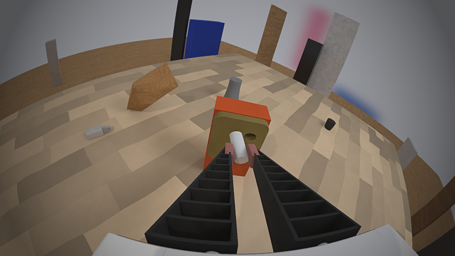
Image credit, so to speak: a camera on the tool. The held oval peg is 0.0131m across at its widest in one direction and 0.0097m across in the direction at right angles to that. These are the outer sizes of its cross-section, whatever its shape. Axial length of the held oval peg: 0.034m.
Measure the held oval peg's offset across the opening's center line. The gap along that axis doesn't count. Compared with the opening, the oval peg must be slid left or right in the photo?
Right

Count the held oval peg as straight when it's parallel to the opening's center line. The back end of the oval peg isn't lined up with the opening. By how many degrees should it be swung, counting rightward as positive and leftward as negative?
-8°

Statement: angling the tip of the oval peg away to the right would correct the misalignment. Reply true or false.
true

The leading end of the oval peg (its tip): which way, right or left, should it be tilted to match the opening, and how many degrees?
Right, 8°

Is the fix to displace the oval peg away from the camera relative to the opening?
Yes

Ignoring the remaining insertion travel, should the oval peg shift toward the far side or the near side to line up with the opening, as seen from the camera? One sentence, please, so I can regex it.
It should shift toward the far side.
